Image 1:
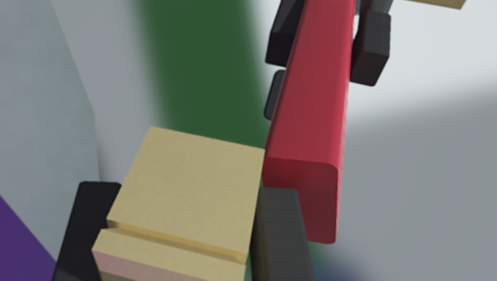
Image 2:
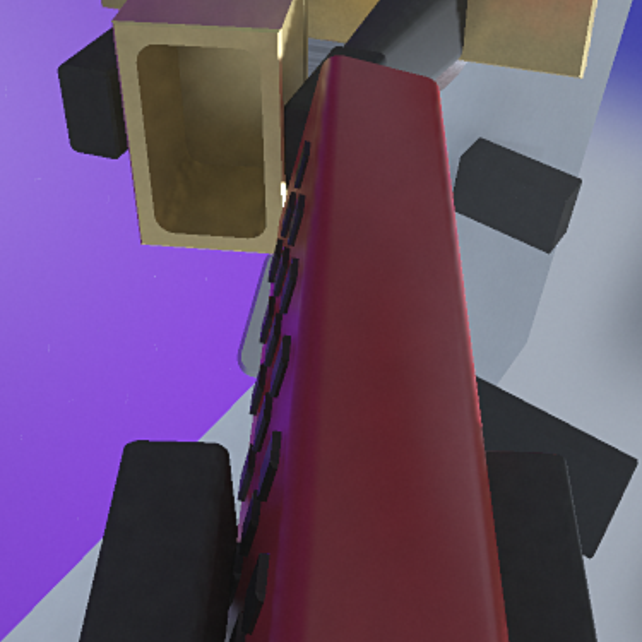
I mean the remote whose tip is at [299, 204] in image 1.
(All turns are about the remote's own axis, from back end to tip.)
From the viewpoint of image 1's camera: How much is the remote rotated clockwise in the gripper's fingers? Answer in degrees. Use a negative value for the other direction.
-14
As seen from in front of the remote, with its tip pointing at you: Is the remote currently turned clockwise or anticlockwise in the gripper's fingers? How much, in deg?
14° anticlockwise
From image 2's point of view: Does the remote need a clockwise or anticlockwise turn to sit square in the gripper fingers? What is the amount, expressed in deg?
14° anticlockwise
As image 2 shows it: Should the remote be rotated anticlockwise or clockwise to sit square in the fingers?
anticlockwise
